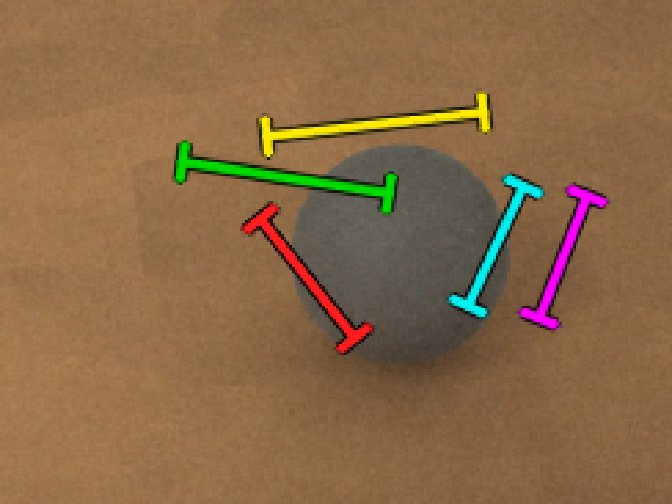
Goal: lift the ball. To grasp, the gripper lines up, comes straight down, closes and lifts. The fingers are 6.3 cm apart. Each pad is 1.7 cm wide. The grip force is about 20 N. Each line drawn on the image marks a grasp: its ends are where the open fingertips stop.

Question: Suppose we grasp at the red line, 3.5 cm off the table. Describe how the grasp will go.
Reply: It slips out as the fingers close.
